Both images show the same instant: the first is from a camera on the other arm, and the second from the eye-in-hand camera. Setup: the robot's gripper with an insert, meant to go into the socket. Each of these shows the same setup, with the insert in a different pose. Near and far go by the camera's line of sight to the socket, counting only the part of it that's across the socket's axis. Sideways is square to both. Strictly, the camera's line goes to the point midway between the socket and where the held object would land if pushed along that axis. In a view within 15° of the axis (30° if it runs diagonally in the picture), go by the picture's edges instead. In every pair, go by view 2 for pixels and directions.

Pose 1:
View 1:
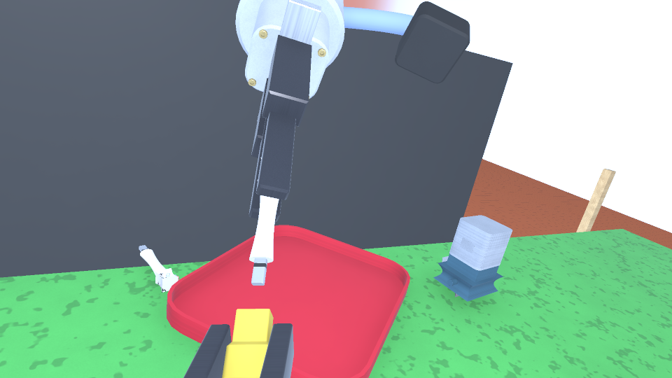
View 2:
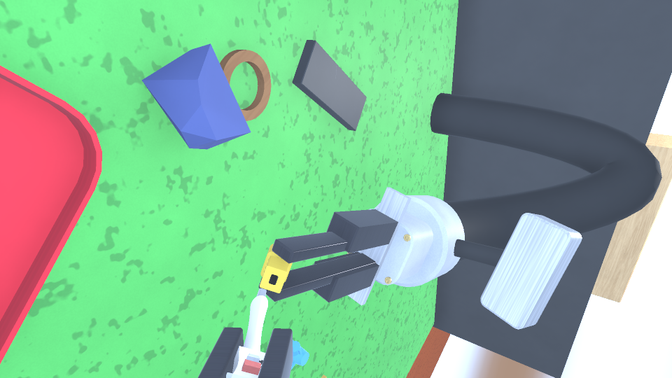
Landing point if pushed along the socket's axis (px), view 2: [265, 279]
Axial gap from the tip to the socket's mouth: 12.9 mm

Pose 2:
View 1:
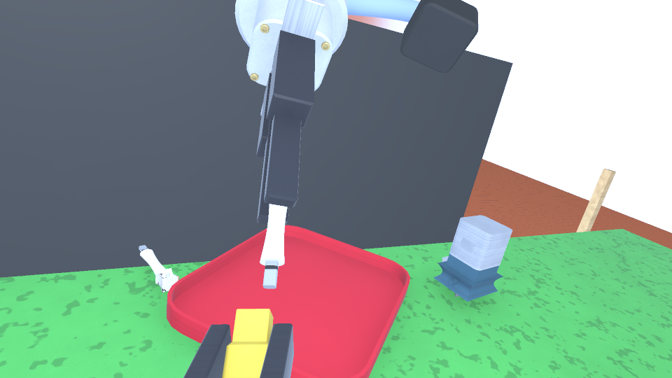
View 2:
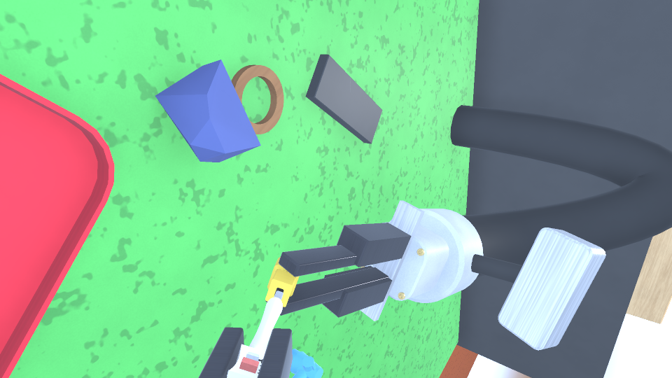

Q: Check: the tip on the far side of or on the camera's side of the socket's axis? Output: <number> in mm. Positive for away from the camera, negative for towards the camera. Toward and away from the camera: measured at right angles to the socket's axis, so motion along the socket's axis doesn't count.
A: -4.3
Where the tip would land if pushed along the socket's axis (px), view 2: [282, 285]
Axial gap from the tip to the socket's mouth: 10.1 mm

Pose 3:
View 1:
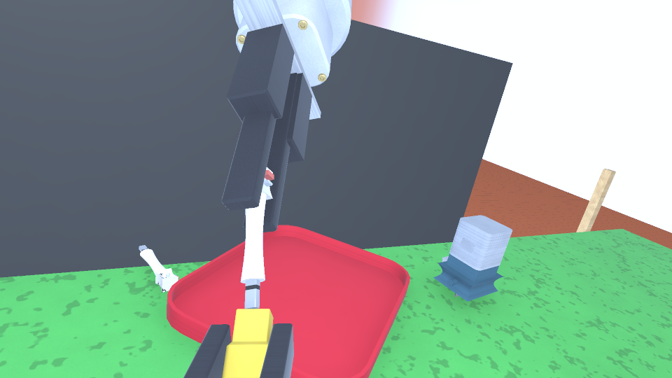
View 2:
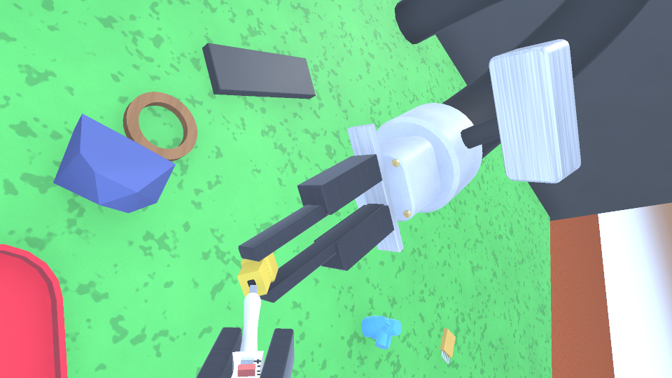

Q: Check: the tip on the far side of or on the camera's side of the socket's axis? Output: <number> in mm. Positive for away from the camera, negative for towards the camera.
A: 0.8
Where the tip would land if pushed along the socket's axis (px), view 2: [254, 287]
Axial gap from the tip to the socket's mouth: 1.8 mm

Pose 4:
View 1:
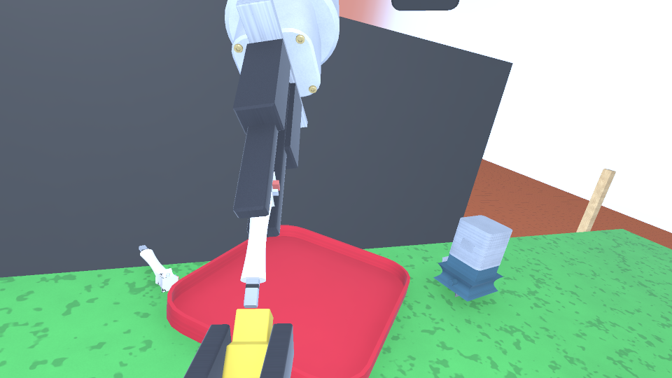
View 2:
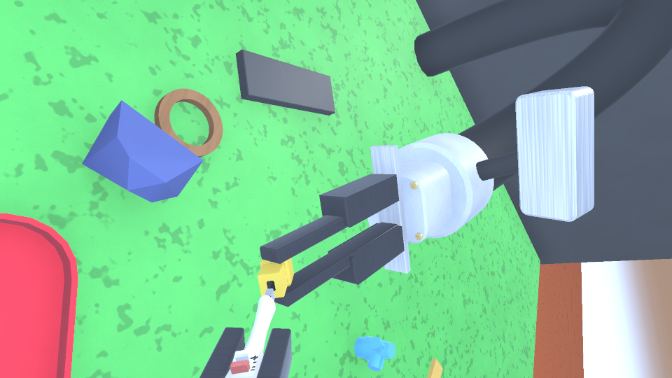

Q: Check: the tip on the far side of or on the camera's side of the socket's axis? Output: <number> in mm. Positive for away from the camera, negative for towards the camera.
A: 1.9
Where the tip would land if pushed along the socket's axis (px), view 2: [271, 290]
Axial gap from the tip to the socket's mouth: 2.7 mm

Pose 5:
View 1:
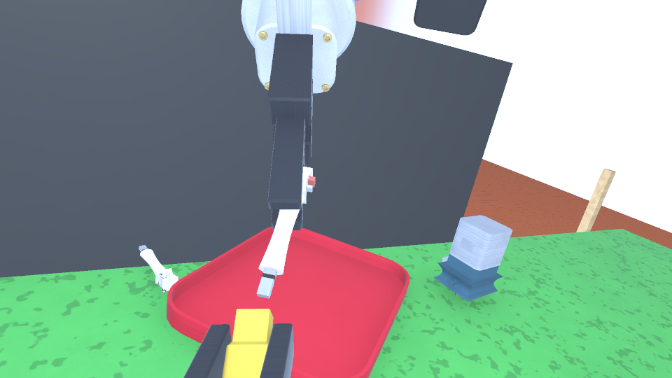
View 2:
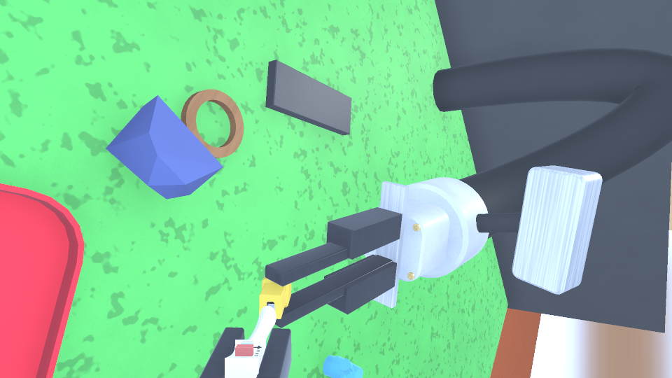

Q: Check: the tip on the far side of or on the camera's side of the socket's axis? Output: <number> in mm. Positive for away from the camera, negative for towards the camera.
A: -2.8
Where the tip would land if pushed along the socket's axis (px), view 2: [273, 302]
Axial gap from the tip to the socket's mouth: 6.1 mm
